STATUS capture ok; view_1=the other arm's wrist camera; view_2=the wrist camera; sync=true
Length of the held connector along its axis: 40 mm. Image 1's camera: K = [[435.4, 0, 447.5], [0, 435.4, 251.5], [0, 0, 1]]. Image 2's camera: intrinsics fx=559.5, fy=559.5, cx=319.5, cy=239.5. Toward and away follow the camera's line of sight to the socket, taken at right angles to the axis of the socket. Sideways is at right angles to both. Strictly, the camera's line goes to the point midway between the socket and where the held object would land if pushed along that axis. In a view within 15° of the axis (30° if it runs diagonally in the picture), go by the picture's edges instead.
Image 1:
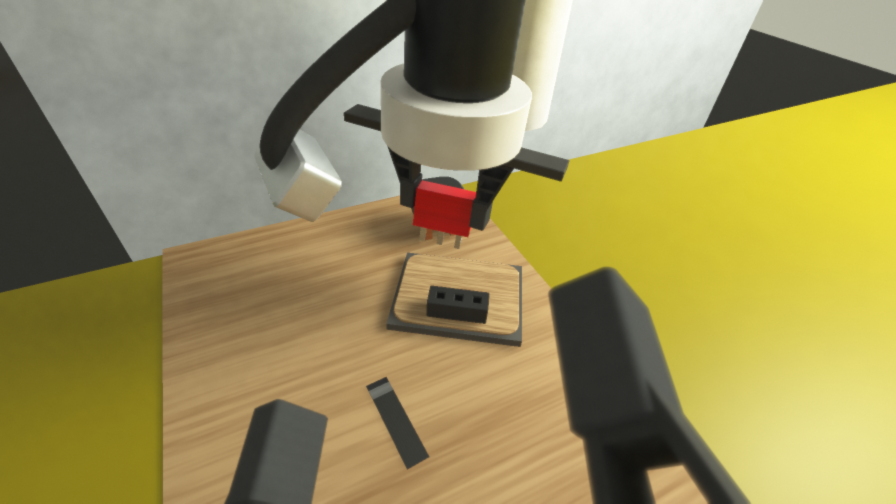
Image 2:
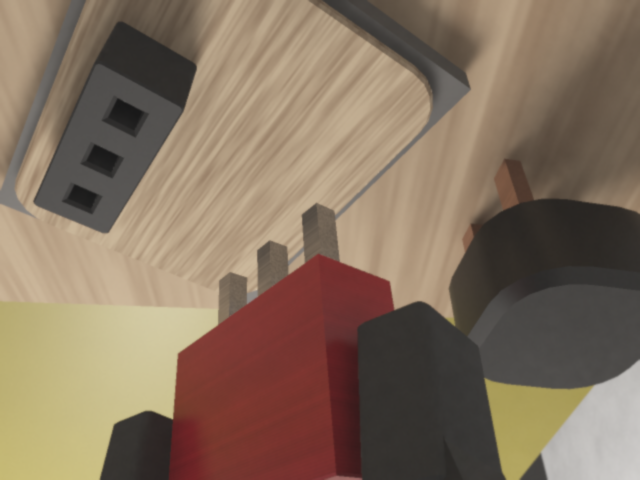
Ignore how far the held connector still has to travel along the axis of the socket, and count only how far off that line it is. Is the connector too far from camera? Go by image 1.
Yes
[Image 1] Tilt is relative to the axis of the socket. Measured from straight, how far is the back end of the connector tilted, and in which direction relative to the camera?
9°, away from the camera
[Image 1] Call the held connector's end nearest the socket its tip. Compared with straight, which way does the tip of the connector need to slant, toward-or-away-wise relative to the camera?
Away from the camera
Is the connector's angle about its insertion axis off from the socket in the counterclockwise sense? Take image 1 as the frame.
No.
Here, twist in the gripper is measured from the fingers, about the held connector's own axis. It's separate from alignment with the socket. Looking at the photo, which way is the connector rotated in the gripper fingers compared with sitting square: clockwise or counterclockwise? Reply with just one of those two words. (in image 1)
counterclockwise
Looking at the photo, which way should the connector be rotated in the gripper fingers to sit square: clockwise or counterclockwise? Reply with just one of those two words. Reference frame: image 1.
clockwise
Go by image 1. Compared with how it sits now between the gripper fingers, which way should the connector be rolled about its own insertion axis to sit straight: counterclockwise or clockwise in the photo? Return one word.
clockwise
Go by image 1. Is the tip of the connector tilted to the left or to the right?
The tip is tilted to the left.
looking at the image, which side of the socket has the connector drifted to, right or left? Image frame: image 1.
left
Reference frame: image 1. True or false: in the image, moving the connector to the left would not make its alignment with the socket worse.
False
